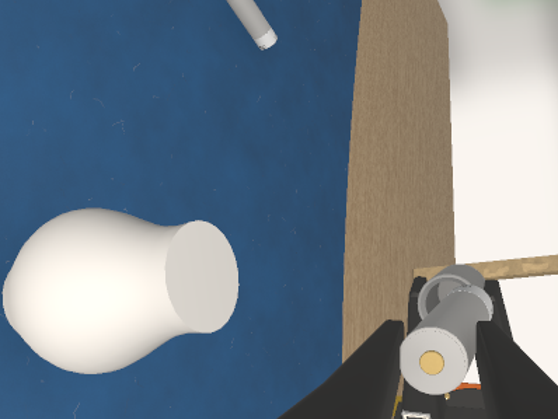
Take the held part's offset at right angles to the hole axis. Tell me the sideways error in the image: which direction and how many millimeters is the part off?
Right, 10 mm
